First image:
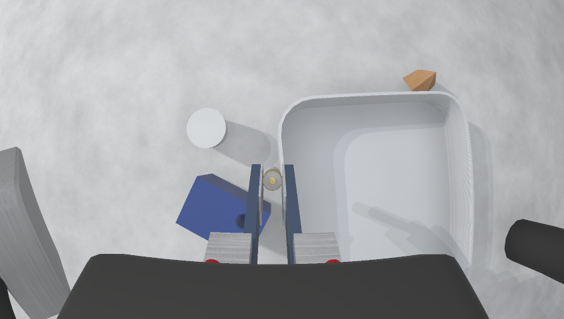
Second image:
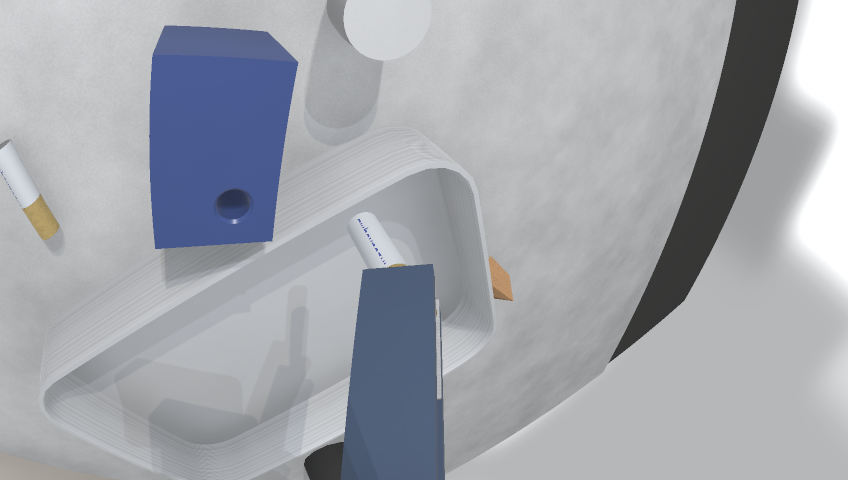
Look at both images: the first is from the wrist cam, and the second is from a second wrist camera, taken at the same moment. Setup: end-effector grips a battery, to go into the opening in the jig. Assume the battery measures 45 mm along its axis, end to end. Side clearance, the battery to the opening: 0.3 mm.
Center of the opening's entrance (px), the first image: [244, 222]
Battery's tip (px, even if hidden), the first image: [272, 174]
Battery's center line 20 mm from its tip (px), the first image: [272, 176]
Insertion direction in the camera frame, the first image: [-0.03, 0.03, 1.00]
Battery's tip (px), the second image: [362, 224]
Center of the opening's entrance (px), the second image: [233, 206]
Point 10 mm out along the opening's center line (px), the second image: [238, 224]
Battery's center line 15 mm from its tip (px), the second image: [378, 252]
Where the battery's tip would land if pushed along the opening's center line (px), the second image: [351, 208]
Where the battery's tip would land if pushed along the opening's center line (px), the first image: [272, 173]
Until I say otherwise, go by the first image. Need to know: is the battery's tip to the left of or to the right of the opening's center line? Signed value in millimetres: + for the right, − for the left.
21
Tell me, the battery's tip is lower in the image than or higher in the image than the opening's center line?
Higher
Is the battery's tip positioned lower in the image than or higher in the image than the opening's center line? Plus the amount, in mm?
Higher, 36 mm
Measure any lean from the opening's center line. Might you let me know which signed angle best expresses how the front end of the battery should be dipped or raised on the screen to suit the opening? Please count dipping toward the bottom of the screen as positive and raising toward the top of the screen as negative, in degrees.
+2°
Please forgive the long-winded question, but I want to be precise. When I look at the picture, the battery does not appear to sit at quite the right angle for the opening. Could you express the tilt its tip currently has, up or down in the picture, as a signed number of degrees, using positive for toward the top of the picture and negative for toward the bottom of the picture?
+2°
